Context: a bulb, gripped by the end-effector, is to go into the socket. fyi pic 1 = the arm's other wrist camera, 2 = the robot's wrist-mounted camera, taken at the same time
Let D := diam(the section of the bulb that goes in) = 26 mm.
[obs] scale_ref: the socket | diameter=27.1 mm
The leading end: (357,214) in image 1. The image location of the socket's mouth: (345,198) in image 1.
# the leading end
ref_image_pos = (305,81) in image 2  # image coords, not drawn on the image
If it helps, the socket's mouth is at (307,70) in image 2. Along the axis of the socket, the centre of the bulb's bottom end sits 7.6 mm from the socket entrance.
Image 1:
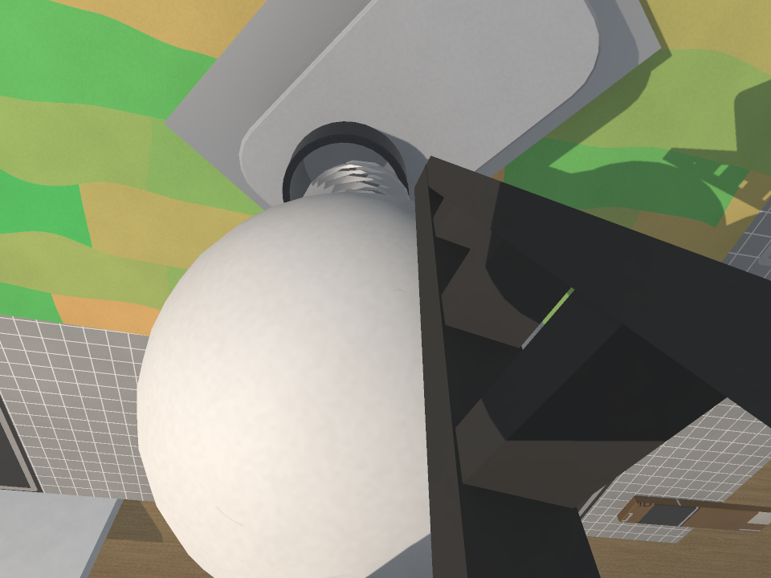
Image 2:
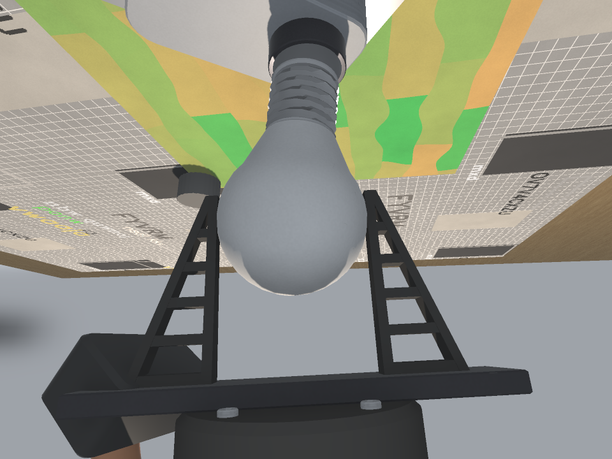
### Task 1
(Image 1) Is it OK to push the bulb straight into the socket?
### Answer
Not yet. Tilt the bulb's back end 4° away from the viewer, pivoting on its leading end. Move the bulb 0.0031 m to the left. Then slide it straight in.
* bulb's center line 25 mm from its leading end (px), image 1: (356,267)
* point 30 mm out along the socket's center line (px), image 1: (337,265)
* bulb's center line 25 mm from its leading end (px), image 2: (300,138)
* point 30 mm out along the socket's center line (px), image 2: (306,137)
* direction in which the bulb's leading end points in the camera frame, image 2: [0.08, -0.95, 0.31]
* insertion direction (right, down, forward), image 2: [0.01, -0.95, 0.31]
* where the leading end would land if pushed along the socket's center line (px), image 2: (305,64)
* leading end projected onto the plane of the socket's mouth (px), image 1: (358,200)
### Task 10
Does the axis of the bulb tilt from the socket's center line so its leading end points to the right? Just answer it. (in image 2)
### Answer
yes
